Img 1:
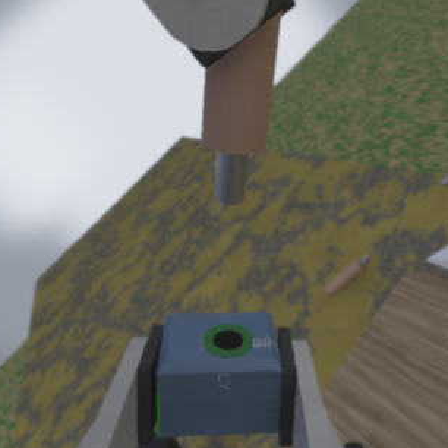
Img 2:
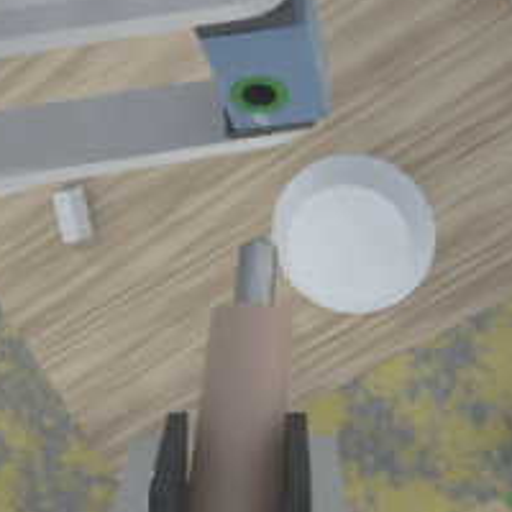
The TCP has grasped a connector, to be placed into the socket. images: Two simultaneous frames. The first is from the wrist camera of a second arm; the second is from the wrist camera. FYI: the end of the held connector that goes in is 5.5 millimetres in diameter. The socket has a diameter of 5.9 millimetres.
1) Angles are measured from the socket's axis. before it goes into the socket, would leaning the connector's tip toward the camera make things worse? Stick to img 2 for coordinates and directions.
yes
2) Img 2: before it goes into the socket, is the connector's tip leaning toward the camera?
yes
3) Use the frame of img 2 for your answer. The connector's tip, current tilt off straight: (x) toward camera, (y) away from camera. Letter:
x
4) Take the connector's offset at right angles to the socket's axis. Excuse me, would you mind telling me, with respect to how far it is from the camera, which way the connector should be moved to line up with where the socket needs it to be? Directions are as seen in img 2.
Farther from the camera
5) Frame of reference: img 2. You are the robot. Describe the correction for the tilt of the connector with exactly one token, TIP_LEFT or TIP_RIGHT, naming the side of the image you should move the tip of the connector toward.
TIP_LEFT
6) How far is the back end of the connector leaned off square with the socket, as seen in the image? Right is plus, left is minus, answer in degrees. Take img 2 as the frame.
-3°
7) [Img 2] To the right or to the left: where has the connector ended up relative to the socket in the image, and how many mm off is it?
To the right, 0.9 mm
